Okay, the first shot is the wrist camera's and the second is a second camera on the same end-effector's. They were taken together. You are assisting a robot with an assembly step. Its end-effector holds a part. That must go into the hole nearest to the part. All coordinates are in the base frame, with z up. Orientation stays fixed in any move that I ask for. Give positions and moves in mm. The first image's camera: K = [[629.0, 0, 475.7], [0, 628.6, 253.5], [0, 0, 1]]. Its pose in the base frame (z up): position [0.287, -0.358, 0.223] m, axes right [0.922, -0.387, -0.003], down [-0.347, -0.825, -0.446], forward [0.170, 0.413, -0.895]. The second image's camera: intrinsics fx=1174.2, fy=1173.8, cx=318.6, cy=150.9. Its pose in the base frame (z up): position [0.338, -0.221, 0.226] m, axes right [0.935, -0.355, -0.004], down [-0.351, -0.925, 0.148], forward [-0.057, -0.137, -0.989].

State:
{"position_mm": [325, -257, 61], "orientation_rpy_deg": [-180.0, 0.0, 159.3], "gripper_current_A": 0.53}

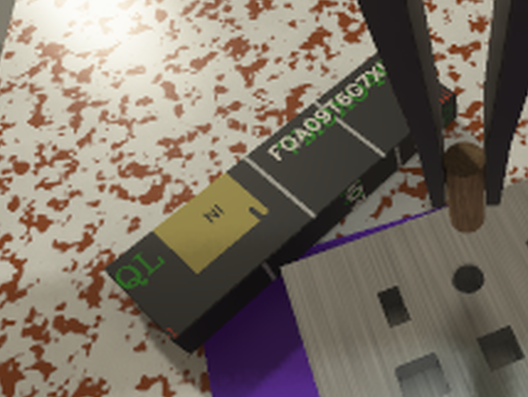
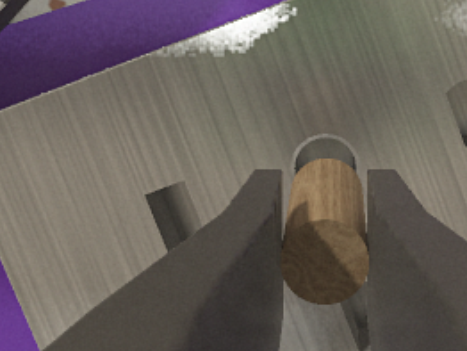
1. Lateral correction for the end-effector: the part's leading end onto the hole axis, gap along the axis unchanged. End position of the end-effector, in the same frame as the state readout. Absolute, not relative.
[324, -260, 61]
